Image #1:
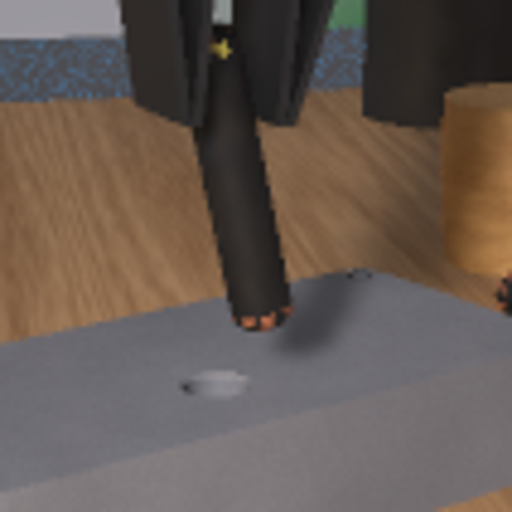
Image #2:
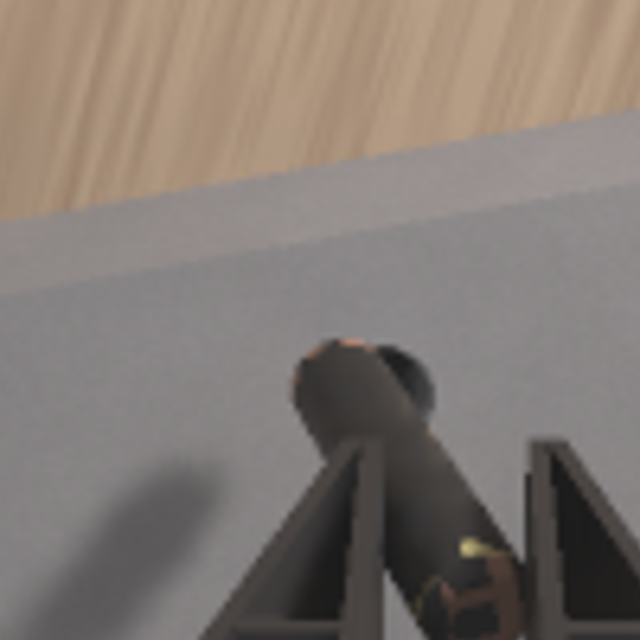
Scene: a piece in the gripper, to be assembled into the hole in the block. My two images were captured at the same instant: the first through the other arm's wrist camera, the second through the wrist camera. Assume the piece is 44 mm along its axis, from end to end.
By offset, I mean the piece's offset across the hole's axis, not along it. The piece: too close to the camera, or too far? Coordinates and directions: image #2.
Too close
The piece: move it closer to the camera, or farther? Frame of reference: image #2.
Farther
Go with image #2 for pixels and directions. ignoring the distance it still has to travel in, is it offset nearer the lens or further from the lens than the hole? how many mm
nearer the lens, 7.7 mm
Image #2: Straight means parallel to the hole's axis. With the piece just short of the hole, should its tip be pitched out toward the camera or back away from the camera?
Back away from the camera
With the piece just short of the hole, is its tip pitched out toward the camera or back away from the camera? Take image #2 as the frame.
Out toward the camera
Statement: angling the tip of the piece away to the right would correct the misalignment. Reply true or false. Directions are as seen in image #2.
true
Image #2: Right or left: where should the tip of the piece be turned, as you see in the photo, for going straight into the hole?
right
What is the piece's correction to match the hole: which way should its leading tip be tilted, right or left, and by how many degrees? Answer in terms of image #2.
Right, 11.2 degrees
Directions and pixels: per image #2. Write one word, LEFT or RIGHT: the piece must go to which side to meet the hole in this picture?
RIGHT
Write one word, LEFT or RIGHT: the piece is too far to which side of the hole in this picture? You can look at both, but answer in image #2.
LEFT
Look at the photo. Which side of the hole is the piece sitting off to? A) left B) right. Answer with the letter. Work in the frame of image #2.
A
